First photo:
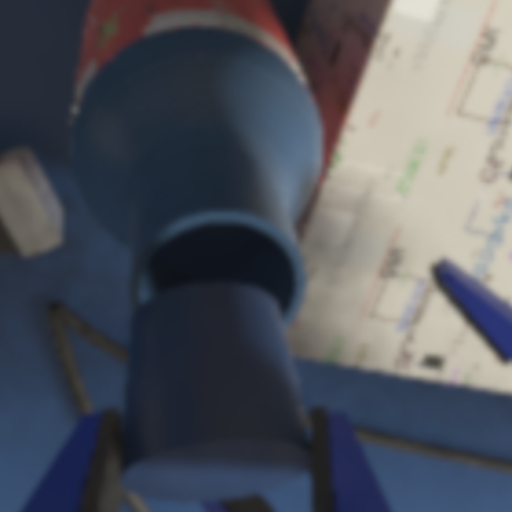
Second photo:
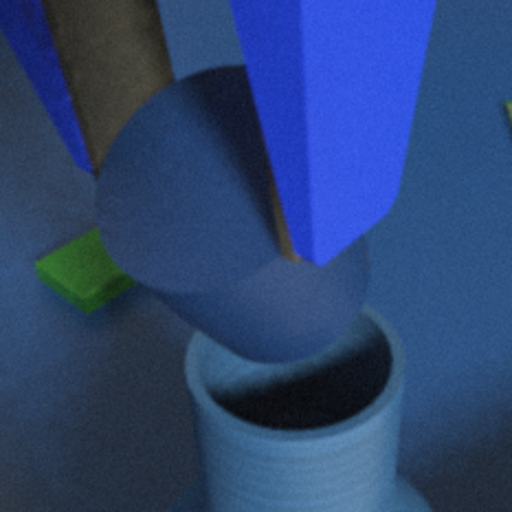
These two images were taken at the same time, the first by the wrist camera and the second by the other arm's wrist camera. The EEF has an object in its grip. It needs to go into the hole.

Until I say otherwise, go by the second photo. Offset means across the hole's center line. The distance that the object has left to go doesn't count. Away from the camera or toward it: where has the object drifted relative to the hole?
Away from it
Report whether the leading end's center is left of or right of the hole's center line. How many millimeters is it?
left, 1 mm
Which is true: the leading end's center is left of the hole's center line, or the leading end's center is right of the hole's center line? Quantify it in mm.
left, 1 mm
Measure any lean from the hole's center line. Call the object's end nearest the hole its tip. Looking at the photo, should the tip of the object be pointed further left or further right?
It should be pointed further left.
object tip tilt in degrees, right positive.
18.3
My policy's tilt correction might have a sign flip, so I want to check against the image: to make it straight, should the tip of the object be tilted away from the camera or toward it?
The tip should be tilted toward the camera.
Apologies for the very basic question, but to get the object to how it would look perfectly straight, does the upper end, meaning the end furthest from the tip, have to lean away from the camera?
Yes
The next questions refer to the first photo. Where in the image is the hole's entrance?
[219, 289]
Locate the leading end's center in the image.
[205, 318]
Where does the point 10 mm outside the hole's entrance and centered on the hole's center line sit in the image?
[225, 327]
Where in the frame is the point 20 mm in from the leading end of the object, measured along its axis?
[217, 455]
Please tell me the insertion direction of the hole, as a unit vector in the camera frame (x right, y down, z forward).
[-0.15, -0.49, 0.86]
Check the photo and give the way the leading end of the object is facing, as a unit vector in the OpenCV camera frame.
[-0.13, -0.84, 0.53]
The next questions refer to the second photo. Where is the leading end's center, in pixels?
[284, 281]
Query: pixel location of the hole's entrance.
[295, 358]
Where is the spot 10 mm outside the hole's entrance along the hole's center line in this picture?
[293, 295]
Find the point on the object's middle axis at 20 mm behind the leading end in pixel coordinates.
[218, 188]
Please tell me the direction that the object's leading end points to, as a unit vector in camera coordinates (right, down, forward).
[0.31, 0.27, 0.91]
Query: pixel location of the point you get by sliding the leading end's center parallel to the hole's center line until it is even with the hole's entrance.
[286, 341]
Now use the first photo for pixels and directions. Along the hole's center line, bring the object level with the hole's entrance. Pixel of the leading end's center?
[200, 281]
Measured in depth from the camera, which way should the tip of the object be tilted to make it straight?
Away from the camera
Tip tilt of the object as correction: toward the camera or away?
As correction, the tip should be tilted 27.8° away from the camera.
